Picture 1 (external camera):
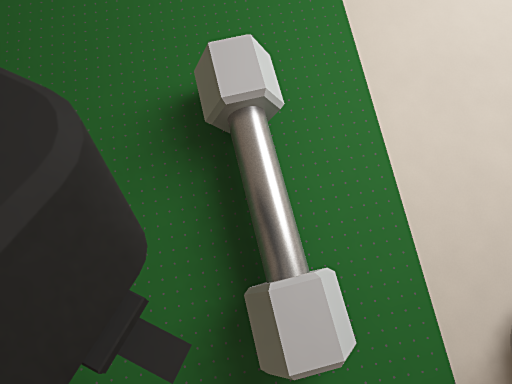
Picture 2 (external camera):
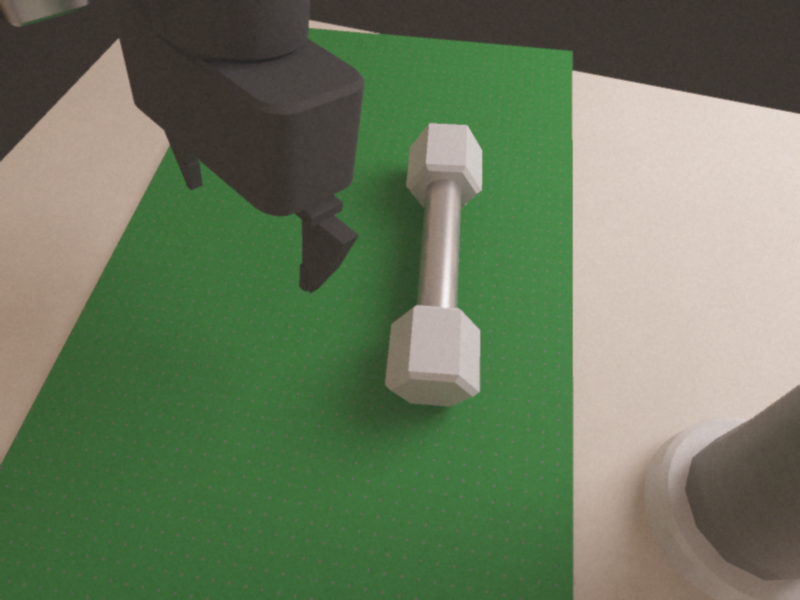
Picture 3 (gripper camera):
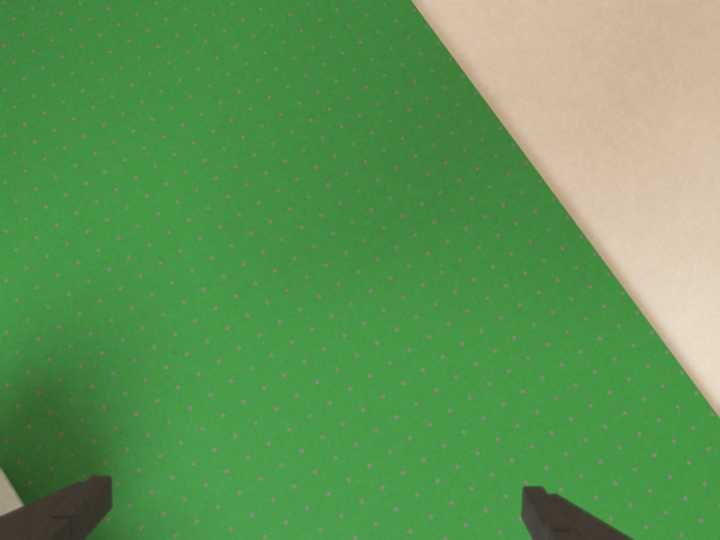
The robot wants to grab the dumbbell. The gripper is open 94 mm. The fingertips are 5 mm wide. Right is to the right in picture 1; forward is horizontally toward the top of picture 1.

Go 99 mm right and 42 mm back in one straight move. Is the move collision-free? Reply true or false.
true
